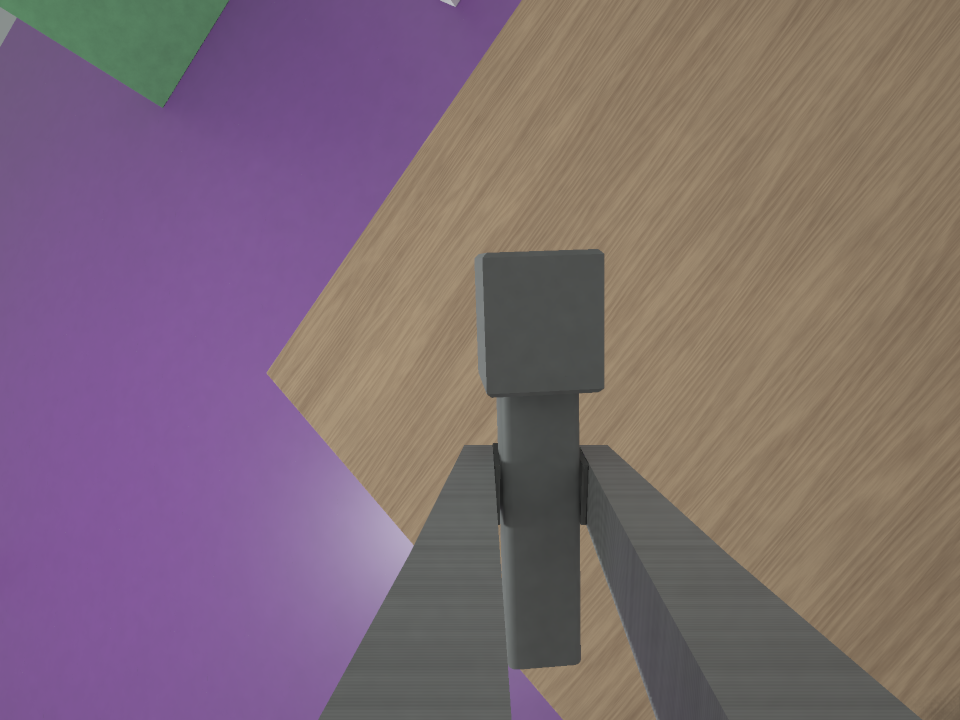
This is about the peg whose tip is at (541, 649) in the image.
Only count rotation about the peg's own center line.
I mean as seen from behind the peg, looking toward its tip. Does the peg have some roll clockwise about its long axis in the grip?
no

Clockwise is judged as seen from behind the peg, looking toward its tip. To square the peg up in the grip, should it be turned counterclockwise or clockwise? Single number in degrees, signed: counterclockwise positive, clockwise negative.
-4

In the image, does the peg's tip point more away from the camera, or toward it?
away

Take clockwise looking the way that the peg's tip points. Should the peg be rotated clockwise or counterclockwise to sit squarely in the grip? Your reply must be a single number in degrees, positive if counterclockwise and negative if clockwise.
-4
